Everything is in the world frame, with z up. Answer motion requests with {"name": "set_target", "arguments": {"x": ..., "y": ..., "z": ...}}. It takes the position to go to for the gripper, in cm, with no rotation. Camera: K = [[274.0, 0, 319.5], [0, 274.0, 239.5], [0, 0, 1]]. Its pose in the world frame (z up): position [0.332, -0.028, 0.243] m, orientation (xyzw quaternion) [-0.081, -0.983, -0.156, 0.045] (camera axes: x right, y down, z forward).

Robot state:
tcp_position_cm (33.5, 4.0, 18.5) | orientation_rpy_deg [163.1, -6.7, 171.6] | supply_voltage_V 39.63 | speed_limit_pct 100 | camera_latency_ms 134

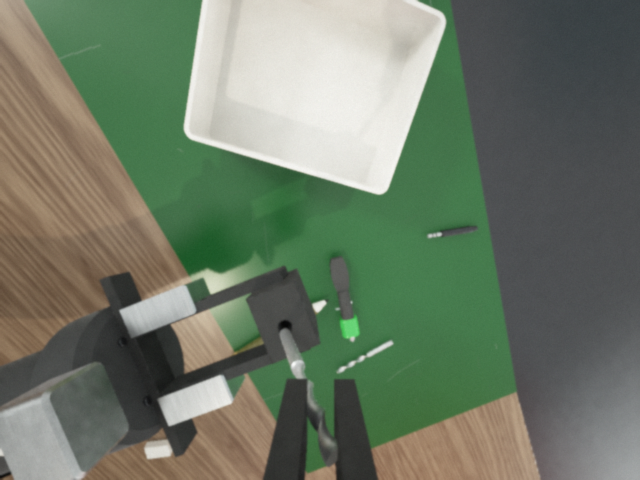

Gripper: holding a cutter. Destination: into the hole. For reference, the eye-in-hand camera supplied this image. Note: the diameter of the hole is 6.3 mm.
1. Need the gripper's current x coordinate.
33.5
